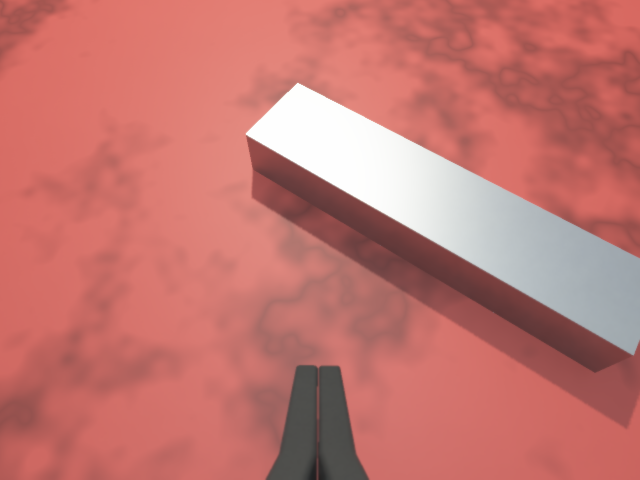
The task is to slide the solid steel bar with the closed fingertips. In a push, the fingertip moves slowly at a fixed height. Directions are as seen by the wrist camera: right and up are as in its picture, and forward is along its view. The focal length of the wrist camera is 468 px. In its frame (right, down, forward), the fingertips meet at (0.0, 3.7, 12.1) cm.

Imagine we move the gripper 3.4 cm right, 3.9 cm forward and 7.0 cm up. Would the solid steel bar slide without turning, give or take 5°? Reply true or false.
false
